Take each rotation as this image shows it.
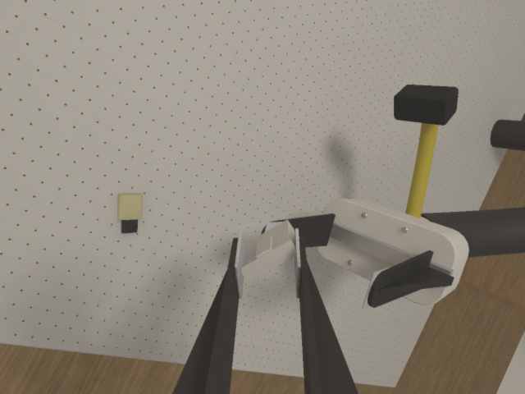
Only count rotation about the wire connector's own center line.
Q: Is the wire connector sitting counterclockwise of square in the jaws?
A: Yes
